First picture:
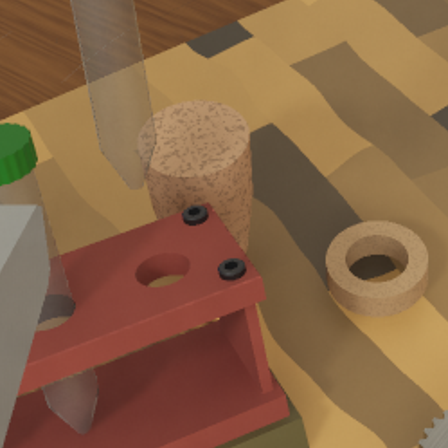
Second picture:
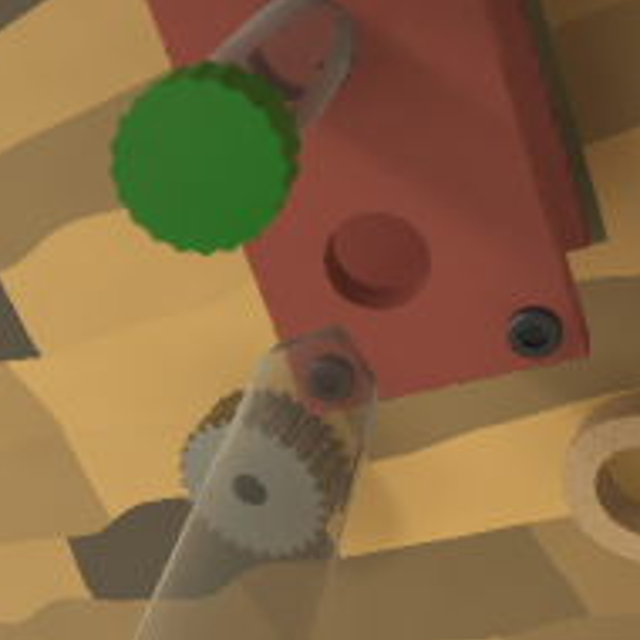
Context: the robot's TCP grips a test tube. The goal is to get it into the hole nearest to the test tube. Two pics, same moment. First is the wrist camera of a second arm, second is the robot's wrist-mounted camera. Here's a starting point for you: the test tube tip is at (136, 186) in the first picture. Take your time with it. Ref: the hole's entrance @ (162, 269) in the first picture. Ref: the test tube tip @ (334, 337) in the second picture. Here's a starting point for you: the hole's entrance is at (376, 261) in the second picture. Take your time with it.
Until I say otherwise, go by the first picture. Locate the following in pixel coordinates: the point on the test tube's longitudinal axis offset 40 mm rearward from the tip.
(108, 33)

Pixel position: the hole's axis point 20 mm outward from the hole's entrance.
(145, 202)

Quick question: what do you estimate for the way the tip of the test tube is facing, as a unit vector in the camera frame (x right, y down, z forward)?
[0.07, 0.85, 0.52]

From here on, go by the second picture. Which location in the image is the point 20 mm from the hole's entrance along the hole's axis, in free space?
(352, 326)

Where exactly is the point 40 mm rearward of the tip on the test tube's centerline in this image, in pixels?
(253, 560)

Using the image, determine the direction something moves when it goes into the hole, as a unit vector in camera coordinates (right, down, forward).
[0.31, -0.45, 0.84]

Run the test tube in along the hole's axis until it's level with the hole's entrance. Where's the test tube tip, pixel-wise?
(368, 253)

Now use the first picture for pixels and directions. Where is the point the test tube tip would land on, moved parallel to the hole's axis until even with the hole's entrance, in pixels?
(158, 272)

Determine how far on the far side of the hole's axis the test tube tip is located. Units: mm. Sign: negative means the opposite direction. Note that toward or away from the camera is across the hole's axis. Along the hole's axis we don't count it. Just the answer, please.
-0.8

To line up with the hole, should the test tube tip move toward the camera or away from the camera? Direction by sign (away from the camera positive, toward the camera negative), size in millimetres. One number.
0.8

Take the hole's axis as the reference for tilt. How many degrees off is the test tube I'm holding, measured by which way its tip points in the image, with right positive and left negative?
-3°

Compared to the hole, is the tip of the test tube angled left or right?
Left.
